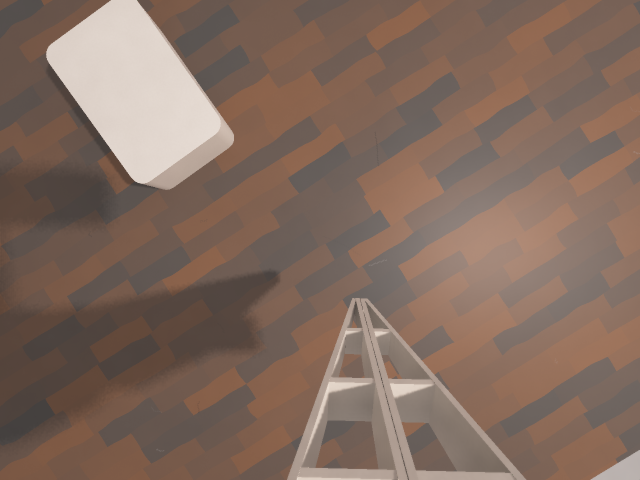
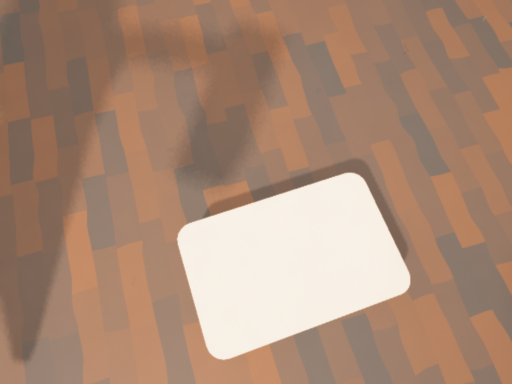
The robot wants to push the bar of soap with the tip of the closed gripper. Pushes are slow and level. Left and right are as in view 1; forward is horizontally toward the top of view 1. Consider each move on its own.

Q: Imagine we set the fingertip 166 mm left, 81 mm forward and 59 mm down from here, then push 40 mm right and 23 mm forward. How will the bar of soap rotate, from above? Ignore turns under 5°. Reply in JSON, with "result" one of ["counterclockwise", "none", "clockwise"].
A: {"result": "clockwise"}

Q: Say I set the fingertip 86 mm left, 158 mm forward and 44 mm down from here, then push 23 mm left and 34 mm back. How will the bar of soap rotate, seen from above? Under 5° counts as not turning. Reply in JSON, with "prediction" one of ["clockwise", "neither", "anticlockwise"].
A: {"prediction": "anticlockwise"}

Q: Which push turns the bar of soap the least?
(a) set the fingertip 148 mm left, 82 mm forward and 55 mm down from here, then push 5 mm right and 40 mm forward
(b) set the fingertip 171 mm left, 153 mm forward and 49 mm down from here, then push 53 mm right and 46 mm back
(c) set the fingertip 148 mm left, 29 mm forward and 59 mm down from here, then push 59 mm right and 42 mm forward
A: (b)

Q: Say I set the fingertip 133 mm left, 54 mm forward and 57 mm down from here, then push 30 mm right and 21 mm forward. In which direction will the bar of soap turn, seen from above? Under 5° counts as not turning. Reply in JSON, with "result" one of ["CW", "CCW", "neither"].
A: {"result": "CCW"}

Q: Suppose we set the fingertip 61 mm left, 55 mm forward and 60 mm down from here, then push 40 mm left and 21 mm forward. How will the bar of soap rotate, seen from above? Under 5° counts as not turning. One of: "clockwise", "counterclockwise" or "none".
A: clockwise

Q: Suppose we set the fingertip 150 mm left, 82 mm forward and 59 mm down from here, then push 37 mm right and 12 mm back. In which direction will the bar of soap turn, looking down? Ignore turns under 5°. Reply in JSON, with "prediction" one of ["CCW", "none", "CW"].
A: {"prediction": "CCW"}
